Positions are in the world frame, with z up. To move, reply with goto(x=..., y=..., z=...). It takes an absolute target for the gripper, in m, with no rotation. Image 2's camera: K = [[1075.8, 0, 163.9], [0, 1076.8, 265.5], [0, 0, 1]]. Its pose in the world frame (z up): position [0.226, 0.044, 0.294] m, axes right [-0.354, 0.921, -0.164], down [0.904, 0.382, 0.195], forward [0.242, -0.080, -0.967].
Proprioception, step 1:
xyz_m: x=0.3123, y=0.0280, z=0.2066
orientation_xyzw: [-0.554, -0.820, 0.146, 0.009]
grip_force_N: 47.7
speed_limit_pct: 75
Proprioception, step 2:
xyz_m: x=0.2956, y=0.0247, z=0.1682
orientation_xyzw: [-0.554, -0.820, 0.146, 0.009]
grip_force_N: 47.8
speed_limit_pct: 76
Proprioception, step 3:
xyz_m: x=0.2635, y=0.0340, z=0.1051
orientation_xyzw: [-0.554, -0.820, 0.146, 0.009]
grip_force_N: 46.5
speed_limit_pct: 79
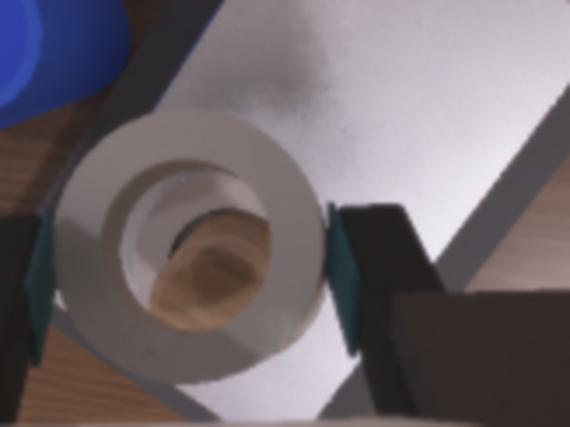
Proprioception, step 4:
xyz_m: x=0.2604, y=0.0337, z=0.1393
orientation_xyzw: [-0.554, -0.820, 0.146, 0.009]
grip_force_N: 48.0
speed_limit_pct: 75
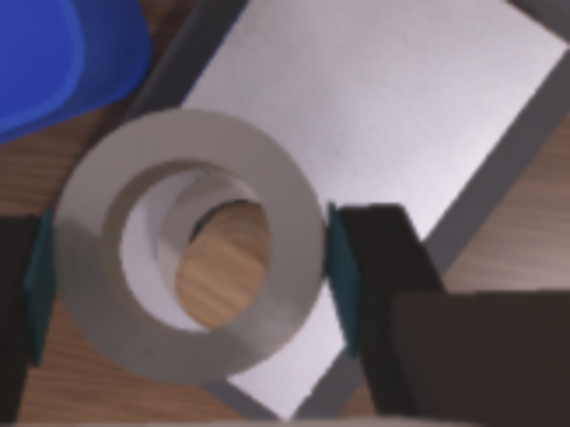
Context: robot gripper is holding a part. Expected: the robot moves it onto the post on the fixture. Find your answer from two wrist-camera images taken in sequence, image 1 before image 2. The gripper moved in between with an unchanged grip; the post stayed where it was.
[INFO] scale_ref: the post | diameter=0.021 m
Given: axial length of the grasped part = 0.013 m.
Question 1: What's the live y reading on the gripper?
0.0337 m
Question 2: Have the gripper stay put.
goto(x=0.2604, y=0.0337, z=0.1393)
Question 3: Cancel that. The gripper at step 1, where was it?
x=0.3123, y=0.0280, z=0.2066
